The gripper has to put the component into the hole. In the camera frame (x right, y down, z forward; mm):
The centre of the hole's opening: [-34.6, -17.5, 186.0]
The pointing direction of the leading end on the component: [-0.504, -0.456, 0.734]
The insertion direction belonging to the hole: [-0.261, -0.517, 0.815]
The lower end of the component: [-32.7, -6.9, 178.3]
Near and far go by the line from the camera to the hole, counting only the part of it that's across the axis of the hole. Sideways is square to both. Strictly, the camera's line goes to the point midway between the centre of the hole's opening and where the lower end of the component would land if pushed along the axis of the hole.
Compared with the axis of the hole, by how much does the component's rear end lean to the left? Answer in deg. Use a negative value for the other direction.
-15.1
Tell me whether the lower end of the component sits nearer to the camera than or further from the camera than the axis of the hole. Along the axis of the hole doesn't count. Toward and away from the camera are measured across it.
Further
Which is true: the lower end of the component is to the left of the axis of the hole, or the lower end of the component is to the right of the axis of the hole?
Left
